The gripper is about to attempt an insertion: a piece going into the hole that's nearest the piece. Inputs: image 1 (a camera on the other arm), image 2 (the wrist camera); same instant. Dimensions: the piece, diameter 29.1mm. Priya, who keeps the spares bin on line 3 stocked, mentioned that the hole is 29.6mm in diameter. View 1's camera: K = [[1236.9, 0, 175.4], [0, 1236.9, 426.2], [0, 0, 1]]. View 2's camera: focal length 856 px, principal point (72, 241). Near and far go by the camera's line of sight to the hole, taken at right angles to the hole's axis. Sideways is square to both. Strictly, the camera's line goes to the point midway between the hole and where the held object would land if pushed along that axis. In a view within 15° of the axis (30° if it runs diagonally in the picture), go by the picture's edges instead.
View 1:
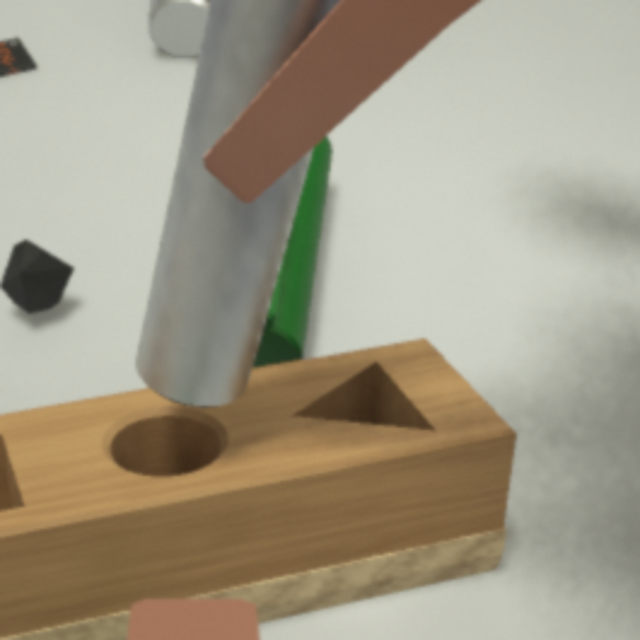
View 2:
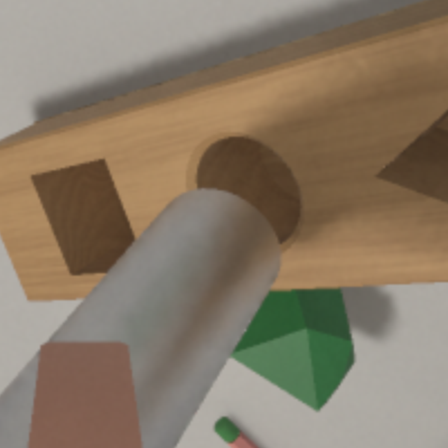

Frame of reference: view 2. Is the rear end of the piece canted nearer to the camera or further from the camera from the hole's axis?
Nearer
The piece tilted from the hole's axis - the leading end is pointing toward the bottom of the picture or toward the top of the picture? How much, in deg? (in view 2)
Up, 10 degrees
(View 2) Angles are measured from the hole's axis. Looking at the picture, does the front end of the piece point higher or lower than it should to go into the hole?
higher
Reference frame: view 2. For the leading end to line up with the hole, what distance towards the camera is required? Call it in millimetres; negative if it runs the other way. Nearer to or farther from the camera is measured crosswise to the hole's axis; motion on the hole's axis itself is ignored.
-5
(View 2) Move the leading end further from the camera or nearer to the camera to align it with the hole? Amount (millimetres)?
Further, 5 mm
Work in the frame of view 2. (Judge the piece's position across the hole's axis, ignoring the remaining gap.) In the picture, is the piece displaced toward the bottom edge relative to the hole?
Yes
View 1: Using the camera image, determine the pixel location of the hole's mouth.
(165, 440)
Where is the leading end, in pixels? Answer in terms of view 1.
(190, 377)
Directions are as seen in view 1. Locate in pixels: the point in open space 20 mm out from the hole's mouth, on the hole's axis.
(162, 375)
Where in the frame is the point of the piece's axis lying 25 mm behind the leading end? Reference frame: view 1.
(210, 293)
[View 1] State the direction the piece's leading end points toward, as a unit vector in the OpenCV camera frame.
[-0.19, 0.79, 0.58]
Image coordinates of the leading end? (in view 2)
(219, 243)
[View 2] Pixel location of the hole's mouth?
(241, 197)
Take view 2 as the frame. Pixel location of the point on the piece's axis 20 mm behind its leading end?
(184, 291)
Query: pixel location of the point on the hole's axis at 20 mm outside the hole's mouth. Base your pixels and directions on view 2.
(193, 230)
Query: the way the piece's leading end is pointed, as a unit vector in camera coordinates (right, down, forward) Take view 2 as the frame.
[0.49, -0.49, 0.72]
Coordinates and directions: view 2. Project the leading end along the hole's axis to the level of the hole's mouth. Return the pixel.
(268, 208)
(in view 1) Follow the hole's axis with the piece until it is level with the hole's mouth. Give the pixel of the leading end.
(192, 443)
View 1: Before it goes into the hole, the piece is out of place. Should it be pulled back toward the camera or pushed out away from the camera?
Pushed out
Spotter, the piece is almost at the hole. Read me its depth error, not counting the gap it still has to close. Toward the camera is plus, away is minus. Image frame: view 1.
+2 mm
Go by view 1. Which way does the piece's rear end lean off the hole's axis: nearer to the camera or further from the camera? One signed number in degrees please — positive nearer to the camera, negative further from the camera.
+4
